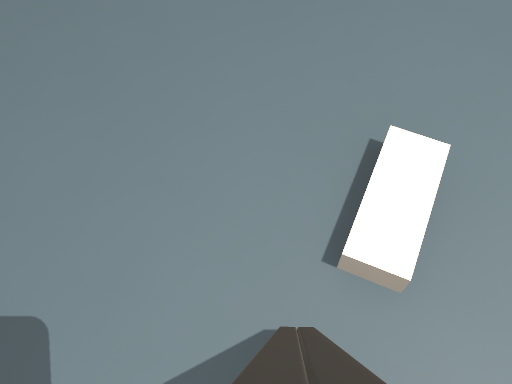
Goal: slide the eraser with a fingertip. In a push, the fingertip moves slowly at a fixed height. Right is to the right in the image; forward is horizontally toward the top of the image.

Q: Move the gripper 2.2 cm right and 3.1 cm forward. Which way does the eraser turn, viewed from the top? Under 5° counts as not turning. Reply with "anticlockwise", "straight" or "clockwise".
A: straight
